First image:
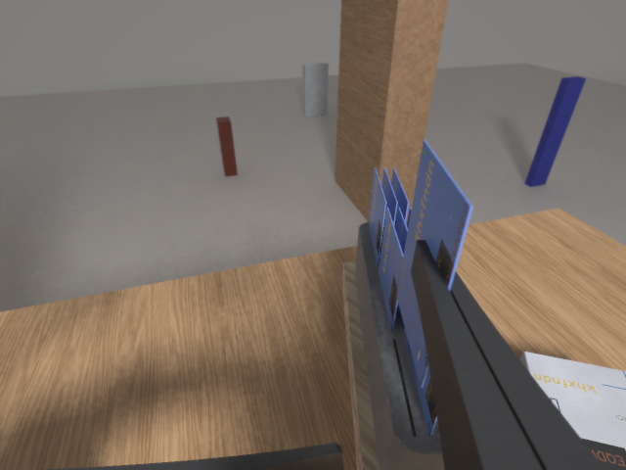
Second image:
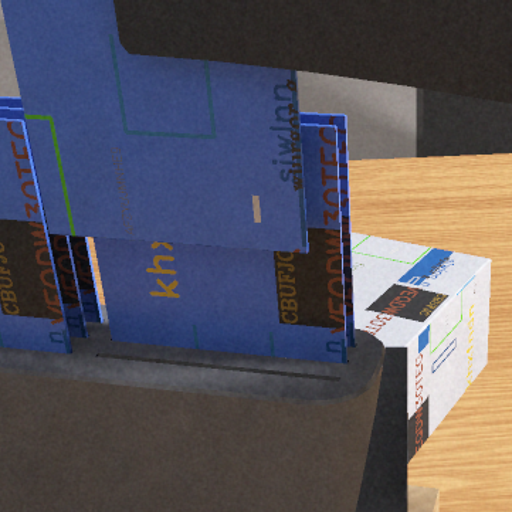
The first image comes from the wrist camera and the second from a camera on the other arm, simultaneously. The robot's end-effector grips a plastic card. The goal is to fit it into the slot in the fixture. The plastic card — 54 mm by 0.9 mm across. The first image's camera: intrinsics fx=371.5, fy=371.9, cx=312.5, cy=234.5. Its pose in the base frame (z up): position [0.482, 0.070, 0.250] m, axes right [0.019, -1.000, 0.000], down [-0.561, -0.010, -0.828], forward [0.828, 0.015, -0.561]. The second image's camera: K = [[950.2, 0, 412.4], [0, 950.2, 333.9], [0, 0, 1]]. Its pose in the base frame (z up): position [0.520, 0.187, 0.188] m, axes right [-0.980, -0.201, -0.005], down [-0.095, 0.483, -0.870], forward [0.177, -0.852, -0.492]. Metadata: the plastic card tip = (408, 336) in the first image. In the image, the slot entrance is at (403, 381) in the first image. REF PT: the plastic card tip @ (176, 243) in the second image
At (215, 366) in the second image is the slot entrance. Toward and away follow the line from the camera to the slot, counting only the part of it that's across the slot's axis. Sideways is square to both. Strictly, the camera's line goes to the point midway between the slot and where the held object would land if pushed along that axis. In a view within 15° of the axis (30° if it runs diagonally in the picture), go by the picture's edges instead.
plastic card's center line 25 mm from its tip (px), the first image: (416, 297)
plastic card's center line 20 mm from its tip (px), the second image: (162, 145)
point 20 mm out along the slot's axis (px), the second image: (204, 282)
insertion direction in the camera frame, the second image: [0.00, 0.87, 0.49]
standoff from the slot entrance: 29 mm
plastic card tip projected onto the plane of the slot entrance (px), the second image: (193, 366)
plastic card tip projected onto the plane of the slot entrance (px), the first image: (400, 373)
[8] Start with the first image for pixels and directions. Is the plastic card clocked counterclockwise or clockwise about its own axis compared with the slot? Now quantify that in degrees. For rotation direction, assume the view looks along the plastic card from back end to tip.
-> 1 degree counterclockwise
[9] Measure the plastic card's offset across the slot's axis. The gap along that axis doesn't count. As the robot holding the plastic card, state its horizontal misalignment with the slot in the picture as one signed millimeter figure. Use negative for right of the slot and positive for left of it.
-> +2 mm
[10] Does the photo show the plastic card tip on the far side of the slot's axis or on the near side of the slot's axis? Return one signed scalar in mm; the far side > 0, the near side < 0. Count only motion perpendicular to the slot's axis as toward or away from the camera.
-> 4
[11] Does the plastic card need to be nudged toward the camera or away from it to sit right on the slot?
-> Toward it
